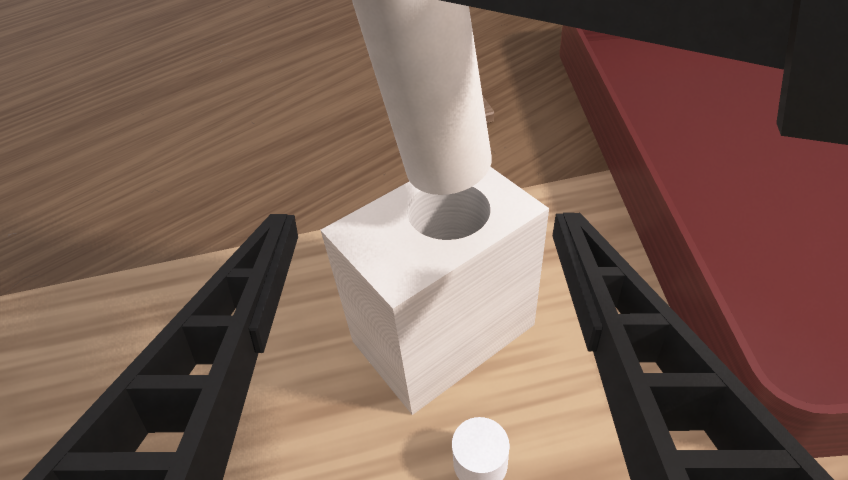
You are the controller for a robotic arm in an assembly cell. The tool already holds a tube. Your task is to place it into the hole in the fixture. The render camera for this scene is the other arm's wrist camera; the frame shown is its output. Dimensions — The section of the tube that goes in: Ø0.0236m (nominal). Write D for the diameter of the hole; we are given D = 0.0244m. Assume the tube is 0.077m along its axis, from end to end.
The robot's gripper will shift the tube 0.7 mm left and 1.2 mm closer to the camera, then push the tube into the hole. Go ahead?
Not yet. Swing the tube's rear end 8° right and 3° farther from the camera, pivoting on its lower end. Then make that move, and push it straight in.
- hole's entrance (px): (448, 209)
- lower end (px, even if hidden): (448, 165)
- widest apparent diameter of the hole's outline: 83 px
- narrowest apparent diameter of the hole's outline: 57 px
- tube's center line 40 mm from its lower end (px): (418, 34)
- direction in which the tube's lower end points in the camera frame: [0.20, 0.63, 0.75]
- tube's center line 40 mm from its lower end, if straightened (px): (442, 25)
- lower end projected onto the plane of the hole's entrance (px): (450, 206)
